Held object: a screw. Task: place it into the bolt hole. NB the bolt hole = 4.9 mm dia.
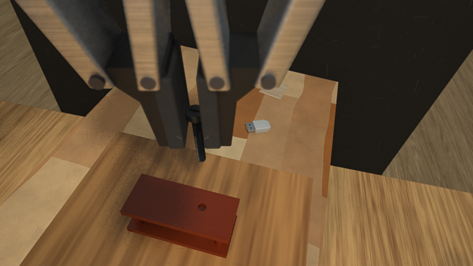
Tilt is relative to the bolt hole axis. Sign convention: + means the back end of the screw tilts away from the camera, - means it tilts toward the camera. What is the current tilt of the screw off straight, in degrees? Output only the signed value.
-3
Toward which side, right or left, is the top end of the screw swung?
left
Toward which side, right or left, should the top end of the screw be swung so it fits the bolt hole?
right
